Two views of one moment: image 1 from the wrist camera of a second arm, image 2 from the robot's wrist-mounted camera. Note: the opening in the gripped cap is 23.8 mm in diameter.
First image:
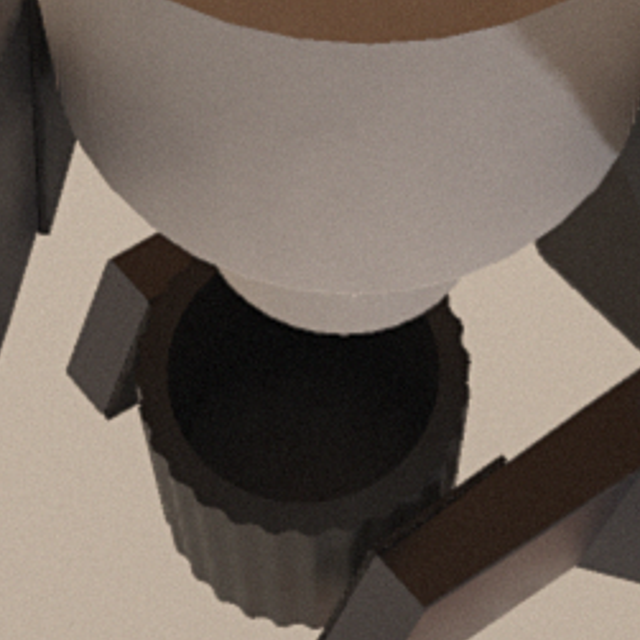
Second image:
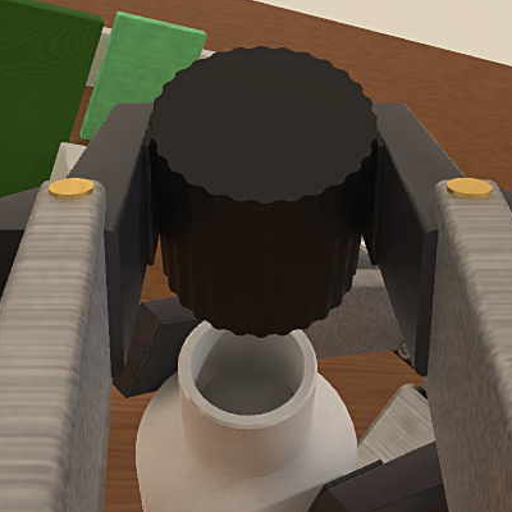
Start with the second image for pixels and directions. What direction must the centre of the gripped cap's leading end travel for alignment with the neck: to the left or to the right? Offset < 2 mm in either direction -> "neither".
neither

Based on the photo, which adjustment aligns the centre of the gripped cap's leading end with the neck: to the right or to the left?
left

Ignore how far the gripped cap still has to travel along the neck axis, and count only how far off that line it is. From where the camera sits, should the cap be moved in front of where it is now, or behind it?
in front
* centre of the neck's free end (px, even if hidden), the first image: [341, 202]
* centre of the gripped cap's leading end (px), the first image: [302, 367]
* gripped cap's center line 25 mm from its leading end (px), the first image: [307, 466]
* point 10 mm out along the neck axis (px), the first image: [339, 259]
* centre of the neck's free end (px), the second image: [247, 363]
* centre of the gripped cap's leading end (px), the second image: [259, 254]
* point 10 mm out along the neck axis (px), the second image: [248, 327]
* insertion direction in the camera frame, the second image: [0.00, 0.73, 0.69]
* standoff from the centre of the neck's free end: 20.8 mm
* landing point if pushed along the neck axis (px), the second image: [257, 334]
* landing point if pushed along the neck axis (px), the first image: [303, 259]

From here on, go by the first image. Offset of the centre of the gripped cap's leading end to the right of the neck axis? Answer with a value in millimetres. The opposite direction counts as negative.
-2.9

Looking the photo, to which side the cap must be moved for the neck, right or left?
Right

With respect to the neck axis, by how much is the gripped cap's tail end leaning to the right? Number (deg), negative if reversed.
1

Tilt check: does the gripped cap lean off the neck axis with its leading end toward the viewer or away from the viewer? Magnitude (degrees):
toward, 1°

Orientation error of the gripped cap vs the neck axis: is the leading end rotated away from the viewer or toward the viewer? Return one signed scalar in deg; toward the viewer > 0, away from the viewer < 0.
1
